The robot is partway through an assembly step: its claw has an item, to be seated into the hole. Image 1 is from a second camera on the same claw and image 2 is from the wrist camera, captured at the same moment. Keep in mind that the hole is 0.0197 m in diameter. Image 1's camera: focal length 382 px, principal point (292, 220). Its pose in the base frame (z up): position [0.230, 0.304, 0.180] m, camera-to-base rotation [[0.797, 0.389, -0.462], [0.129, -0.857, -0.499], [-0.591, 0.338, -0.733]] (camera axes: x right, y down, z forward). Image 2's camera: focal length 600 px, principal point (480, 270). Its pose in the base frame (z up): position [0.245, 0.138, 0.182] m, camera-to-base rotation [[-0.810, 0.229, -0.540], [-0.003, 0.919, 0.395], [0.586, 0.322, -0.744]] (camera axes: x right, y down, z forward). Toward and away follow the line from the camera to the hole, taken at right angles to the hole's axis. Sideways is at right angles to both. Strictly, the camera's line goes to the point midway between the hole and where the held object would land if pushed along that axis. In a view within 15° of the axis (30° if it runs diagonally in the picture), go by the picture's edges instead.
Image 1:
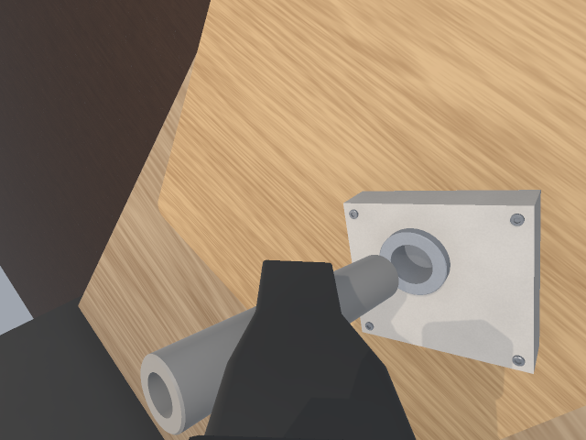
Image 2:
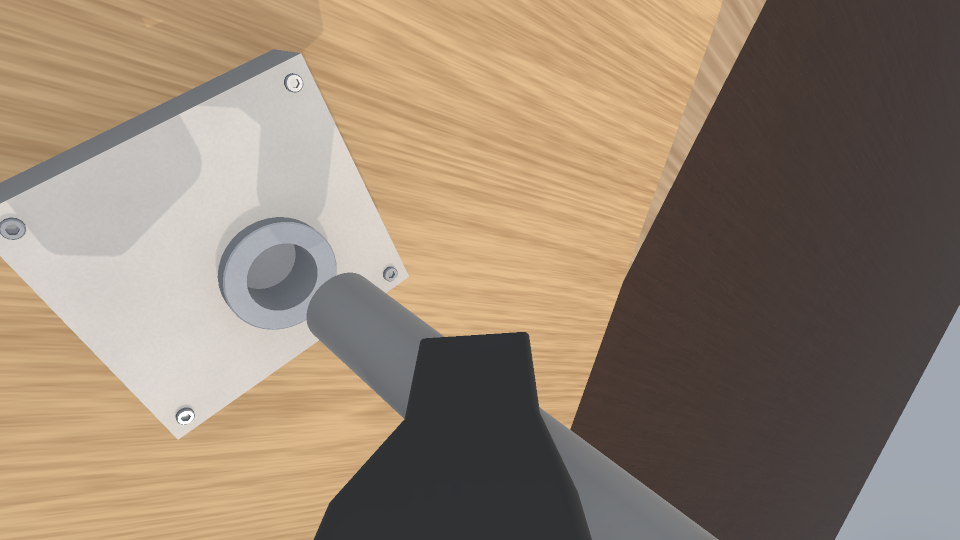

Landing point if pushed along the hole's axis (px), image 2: (307, 277)
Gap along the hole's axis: 22.6 mm
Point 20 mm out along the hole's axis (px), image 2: (310, 303)
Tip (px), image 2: (340, 306)
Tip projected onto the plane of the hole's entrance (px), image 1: (398, 255)
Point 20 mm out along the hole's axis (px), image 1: (393, 284)
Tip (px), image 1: (377, 276)
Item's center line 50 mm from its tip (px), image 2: (471, 415)
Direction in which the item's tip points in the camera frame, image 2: [-0.68, -0.41, 0.61]

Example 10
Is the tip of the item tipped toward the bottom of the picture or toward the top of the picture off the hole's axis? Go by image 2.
Up
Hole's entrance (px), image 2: (283, 277)
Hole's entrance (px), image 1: (411, 264)
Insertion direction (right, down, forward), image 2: [-0.59, -0.32, 0.74]

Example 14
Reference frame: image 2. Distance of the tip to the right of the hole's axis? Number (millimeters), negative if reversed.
6.8

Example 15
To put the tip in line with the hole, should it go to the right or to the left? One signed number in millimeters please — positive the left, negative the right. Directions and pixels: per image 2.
6.8

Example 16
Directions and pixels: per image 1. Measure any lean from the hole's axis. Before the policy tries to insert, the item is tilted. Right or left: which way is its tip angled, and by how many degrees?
Right, 10 degrees

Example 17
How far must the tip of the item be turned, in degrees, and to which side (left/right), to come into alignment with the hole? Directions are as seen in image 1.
10 degrees, left
